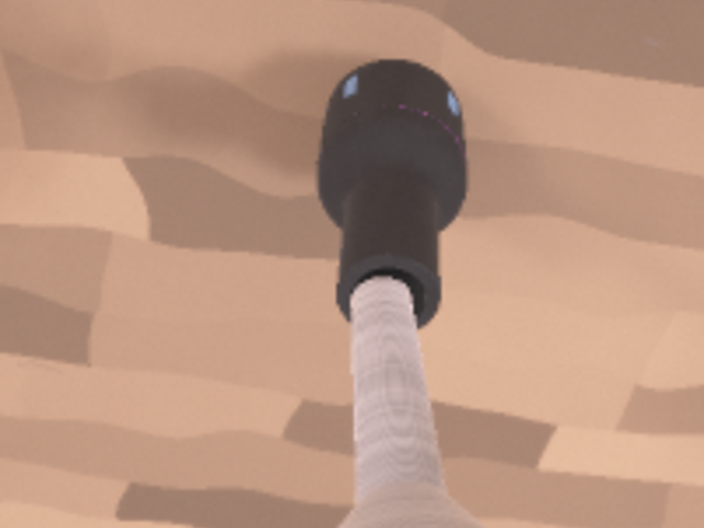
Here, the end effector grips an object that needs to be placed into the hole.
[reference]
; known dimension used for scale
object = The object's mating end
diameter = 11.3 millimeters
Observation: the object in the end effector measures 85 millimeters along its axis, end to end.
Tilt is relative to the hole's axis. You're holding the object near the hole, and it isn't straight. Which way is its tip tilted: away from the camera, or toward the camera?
toward
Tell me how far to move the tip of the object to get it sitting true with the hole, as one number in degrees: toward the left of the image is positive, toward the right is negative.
-6°
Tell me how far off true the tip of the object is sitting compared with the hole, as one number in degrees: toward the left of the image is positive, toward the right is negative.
6°
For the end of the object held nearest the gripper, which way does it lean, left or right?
right
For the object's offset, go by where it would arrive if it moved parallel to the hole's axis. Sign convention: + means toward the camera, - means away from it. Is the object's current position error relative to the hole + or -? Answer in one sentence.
The error is +.
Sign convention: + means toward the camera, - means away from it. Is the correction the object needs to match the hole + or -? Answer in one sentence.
The correction is -.
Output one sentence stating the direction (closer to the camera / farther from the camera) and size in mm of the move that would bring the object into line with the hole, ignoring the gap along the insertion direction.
Move it 8.6 mm farther from the camera.
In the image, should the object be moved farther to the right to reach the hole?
Yes
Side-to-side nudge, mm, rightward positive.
1.2 mm
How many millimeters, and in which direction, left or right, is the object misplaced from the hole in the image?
1.2 mm, left
